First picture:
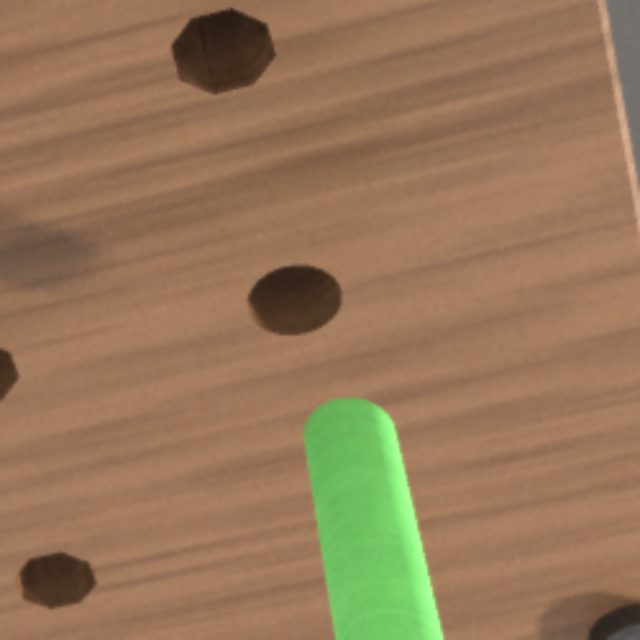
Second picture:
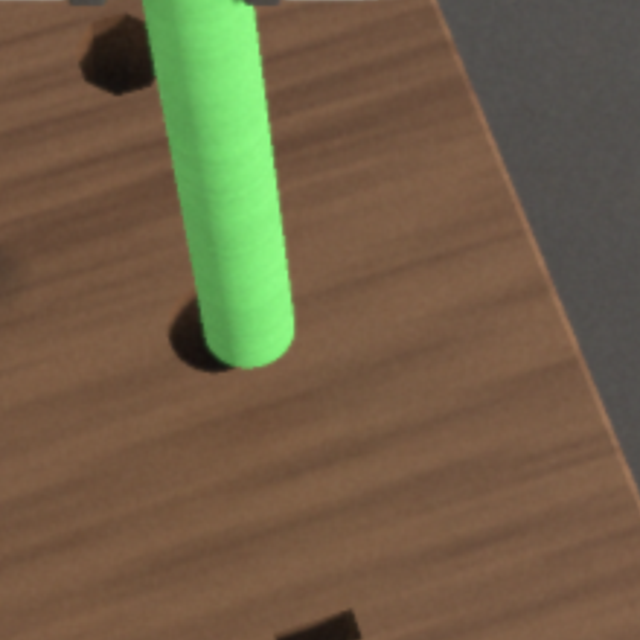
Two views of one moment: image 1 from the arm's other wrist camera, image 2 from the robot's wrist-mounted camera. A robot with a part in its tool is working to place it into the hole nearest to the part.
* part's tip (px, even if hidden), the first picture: (348, 430)
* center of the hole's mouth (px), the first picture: (294, 300)
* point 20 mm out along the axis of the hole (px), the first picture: (364, 571)
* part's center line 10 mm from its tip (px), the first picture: (370, 542)
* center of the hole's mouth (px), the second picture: (213, 328)
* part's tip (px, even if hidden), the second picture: (250, 333)
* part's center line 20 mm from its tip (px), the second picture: (219, 139)
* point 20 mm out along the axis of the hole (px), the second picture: (219, 210)
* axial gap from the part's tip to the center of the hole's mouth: 7.7 mm
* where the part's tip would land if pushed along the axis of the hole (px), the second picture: (246, 372)
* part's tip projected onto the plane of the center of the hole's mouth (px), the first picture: (322, 335)
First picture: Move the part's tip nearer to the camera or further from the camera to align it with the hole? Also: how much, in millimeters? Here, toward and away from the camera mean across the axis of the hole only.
nearer, 3.4 mm
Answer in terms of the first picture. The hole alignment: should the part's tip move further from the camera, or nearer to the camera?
nearer
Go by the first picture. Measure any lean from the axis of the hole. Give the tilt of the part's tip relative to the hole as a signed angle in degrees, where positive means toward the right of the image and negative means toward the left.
+3°
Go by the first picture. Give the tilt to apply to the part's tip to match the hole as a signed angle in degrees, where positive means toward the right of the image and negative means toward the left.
-3°
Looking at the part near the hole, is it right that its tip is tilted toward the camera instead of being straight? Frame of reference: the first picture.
No
